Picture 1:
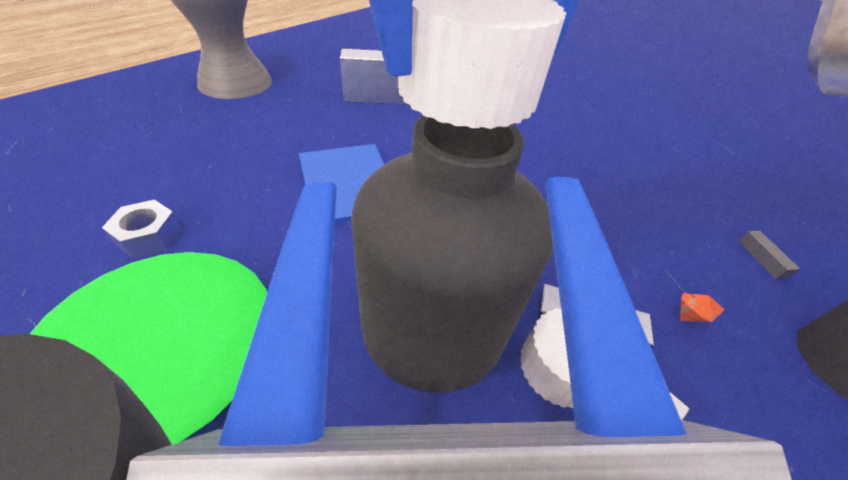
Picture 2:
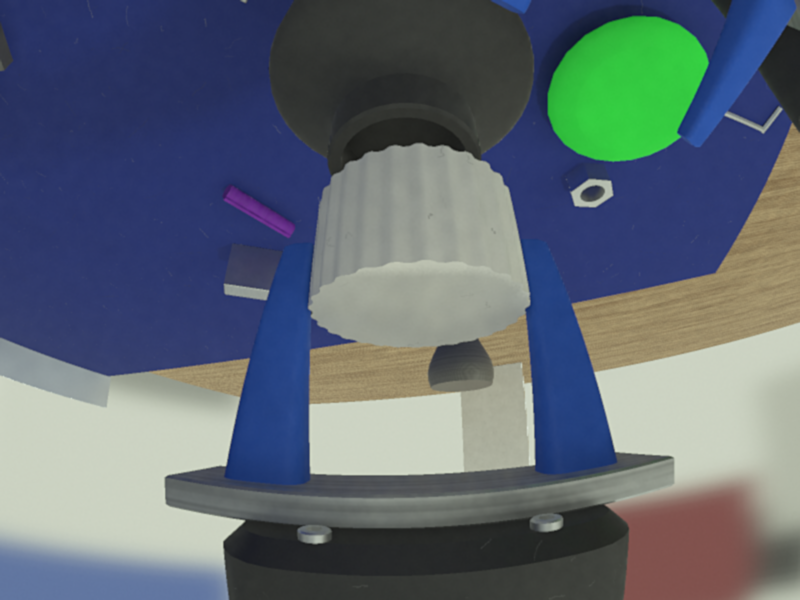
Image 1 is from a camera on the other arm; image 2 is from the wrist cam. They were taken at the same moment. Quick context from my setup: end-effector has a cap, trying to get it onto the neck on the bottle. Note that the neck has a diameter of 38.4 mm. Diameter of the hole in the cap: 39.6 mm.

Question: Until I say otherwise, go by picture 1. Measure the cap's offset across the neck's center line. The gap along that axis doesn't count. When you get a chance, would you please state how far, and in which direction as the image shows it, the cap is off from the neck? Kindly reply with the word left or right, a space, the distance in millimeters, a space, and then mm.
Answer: left 3 mm
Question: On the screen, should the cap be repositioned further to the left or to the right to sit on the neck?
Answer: It should be repositioned further to the right.
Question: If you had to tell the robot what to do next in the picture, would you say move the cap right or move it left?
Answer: I'd say move it right.
